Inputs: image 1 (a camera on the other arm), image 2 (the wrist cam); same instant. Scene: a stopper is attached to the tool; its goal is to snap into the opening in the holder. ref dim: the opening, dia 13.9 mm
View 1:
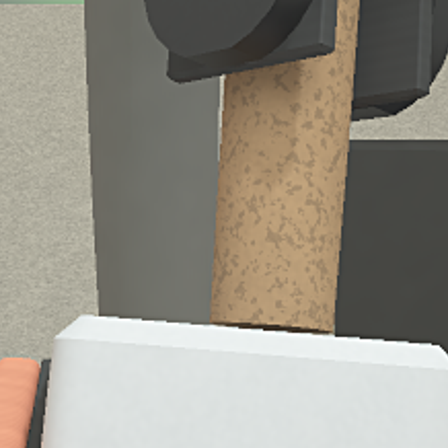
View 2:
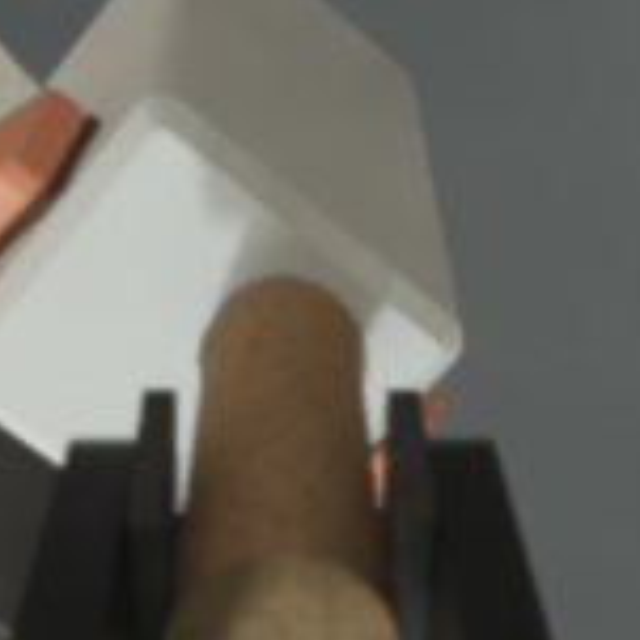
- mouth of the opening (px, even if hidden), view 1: (286, 342)
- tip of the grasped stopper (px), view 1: (271, 327)
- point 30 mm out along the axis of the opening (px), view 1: (306, 48)
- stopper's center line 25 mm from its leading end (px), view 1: (288, 84)
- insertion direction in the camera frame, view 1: [-0.08, 0.97, -0.23]
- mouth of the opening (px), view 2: (283, 362)
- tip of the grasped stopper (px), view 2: (281, 346)
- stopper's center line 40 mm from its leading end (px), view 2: (280, 635)
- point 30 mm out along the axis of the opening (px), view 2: (283, 560)
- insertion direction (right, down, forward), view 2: [0.00, -0.53, 0.85]
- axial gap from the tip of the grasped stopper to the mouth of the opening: 1.4 mm
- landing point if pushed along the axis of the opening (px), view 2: (281, 338)
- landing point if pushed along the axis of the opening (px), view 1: (270, 342)
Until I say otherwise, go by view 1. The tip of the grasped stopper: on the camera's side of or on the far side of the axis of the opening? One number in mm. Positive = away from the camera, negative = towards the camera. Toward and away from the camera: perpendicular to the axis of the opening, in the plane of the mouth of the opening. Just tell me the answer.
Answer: 1.3
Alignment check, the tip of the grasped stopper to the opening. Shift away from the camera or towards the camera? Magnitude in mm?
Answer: towards, 1.3 mm
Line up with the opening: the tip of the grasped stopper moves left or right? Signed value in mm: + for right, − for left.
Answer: 1.6
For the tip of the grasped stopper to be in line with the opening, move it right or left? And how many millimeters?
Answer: right, 1.6 mm
